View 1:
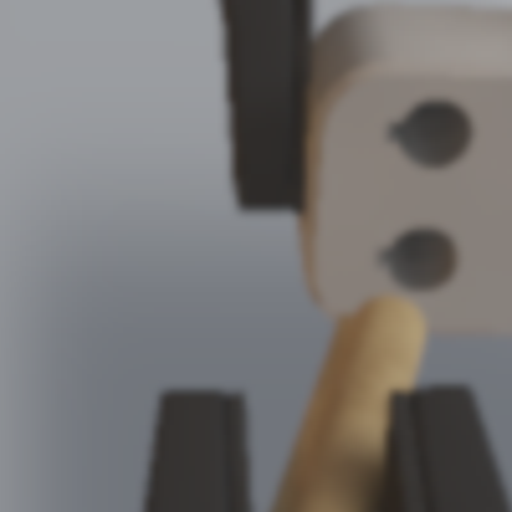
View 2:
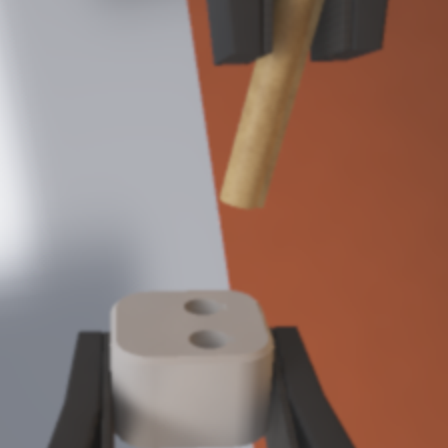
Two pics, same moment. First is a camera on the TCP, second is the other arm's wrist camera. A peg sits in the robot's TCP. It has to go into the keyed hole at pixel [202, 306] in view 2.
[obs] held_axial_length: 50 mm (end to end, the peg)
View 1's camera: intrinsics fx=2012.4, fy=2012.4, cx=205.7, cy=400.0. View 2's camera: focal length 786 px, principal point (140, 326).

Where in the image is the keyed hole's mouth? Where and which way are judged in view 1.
(422, 259)
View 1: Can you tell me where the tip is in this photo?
(388, 329)
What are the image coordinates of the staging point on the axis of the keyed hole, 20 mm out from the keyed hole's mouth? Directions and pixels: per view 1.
(445, 344)
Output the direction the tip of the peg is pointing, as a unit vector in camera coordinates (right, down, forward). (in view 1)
[0.21, -0.47, 0.85]
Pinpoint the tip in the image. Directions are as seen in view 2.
(238, 202)
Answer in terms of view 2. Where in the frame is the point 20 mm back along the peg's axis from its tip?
(267, 97)
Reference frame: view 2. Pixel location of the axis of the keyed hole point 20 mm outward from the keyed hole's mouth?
(203, 215)
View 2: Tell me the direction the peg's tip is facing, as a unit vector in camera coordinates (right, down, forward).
[-0.21, 0.88, 0.43]
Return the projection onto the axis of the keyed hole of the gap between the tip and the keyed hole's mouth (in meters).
0.024
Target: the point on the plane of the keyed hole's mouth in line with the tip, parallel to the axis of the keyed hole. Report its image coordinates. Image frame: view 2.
(233, 313)
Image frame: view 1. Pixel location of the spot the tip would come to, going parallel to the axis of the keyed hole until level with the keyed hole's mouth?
(367, 229)
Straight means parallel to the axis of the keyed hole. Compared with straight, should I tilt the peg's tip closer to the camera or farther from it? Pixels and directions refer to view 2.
Farther from the camera.
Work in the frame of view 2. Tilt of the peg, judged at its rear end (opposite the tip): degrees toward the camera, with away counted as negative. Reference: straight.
-3°
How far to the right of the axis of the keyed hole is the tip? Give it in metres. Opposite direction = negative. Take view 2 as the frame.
0.007
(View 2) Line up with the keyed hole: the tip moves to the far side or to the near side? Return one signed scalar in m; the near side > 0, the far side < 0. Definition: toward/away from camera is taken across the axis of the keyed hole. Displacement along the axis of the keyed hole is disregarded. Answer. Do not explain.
-0.003
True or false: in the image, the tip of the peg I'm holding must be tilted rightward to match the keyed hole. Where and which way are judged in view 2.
True
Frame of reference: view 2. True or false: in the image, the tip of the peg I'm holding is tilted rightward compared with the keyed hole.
False
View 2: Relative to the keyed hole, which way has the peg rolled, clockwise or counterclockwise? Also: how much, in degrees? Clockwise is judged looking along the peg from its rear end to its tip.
2° clockwise
